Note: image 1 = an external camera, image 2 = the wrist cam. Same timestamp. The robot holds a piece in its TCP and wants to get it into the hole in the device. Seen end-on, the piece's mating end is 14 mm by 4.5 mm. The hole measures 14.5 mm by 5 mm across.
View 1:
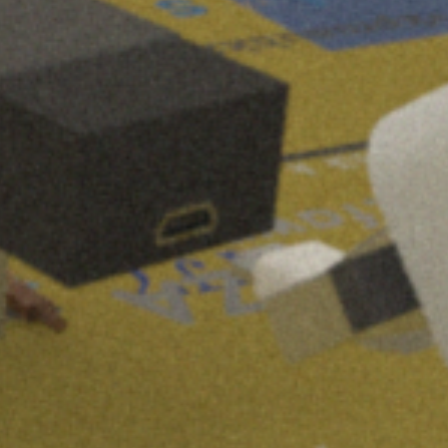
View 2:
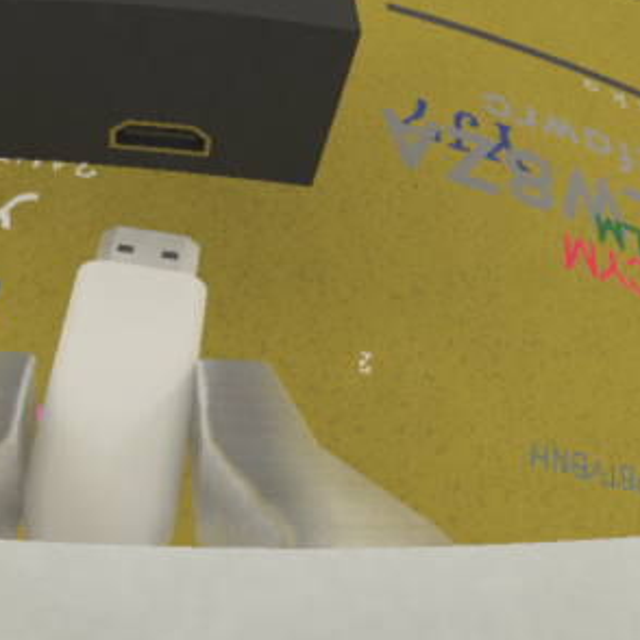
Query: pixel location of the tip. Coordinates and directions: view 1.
(257, 257)

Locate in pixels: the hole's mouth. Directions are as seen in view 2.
(160, 137)

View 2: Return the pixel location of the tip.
(151, 240)

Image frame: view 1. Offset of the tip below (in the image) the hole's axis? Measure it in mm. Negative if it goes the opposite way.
-0.2

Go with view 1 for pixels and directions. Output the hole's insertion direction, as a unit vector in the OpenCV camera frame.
[-0.58, -0.37, 0.72]

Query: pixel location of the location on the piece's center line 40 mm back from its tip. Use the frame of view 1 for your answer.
(394, 316)

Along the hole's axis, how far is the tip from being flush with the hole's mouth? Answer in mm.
20.9 mm

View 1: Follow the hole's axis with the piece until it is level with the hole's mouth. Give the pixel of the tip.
(187, 221)

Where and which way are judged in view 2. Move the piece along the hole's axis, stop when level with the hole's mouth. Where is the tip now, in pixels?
(161, 136)

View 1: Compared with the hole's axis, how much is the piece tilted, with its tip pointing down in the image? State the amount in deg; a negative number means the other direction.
3

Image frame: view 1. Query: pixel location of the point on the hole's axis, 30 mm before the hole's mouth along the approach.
(287, 274)

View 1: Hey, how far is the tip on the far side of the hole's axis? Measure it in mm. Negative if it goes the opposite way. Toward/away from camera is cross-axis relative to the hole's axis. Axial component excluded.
0.0

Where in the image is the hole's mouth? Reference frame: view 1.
(186, 222)

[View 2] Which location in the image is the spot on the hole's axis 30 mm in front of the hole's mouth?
(144, 293)

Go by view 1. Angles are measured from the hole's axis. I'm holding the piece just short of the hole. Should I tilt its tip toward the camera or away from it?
Toward the camera.

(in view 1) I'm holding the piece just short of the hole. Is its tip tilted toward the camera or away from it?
Away from the camera.

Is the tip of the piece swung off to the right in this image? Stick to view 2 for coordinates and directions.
Yes.
